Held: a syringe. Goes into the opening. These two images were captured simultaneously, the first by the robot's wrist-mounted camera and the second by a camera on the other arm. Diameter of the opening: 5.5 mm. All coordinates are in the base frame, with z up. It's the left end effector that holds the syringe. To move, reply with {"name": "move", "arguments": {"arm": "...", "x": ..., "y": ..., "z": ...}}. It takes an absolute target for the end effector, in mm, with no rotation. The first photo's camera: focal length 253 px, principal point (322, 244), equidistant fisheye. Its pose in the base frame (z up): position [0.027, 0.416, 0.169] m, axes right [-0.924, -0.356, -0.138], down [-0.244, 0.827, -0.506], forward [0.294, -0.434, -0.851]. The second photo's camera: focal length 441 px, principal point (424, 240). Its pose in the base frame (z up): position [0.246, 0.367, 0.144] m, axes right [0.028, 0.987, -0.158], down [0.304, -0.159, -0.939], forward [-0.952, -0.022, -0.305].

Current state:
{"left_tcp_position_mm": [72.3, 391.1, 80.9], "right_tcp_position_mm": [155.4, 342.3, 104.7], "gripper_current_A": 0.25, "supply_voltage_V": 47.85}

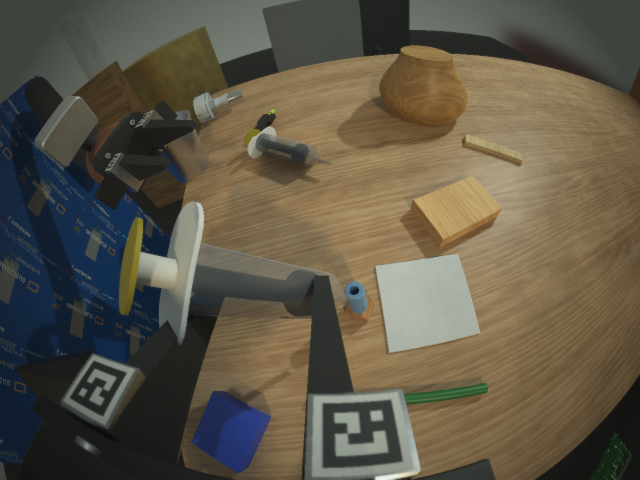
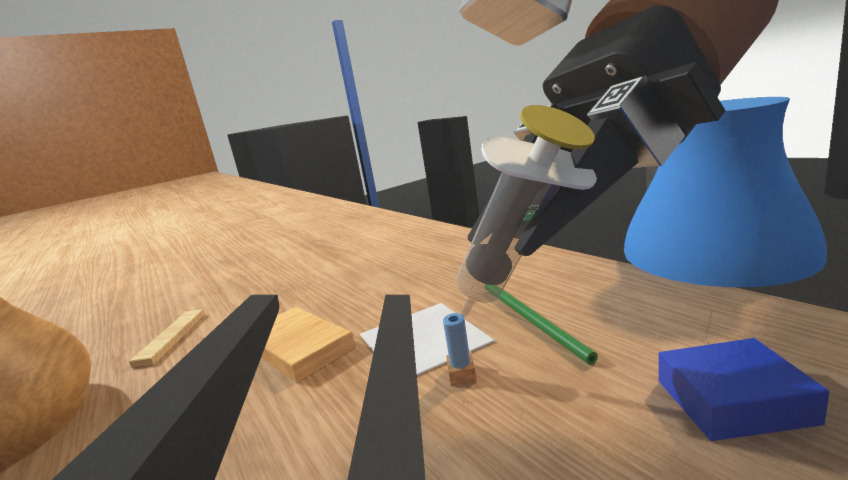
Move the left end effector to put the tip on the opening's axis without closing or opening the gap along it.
{"name": "move", "arguments": {"arm": "left", "x": 71.8, "y": 385.5, "z": 80.9}}
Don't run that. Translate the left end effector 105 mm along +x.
{"name": "move", "arguments": {"arm": "left", "x": 177.3, "y": 391.1, "z": 80.9}}
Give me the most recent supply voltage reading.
47.85 V
